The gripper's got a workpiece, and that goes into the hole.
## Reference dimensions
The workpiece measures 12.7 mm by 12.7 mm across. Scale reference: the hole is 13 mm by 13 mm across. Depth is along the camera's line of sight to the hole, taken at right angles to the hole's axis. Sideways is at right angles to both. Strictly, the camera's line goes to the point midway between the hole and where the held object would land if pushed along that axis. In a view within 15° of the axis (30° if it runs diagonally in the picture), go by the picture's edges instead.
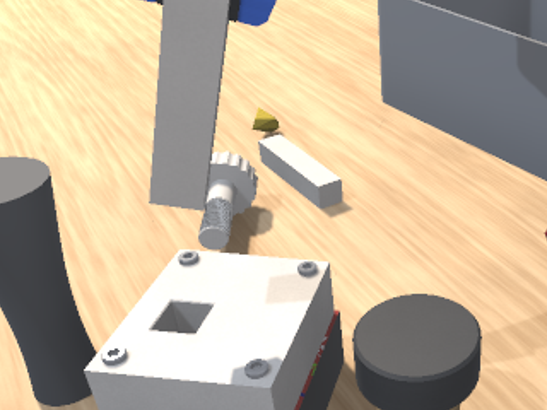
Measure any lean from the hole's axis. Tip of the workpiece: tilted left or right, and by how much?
Left by 13.7°

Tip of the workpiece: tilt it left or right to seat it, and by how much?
Right by 13.7°

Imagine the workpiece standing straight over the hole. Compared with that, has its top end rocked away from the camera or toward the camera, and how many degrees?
Toward the camera, 8.5 degrees.

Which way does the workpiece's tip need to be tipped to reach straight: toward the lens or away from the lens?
Toward the lens, by 8.5°.

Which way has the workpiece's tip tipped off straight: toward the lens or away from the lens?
Away from the lens, by 8.5°.

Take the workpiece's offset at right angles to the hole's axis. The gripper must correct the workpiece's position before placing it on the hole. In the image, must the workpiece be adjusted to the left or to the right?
To the left

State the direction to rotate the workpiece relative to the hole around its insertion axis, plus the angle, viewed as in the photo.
clockwise, 16.9°

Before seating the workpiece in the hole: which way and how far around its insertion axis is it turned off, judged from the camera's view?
counterclockwise 16.9°

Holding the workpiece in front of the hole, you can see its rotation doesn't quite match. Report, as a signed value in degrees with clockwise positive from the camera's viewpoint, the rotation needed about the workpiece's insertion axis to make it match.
+16.9 degrees
